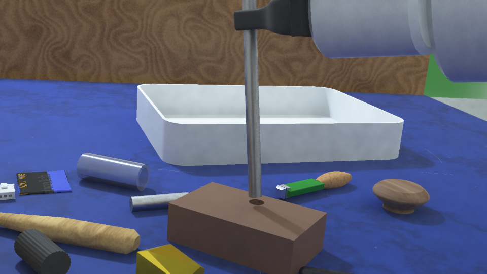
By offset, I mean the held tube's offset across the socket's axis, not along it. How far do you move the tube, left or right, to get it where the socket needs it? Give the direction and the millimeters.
1.1 mm right
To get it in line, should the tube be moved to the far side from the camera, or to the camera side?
To the far side from the camera, 5.0 mm.
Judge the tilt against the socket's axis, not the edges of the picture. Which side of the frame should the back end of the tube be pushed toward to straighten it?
Right
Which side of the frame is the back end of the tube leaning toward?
Left
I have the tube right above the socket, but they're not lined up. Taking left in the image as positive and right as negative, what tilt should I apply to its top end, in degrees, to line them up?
-6.8°
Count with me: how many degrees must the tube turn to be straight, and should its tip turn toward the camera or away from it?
8.2 degrees, away from the camera.
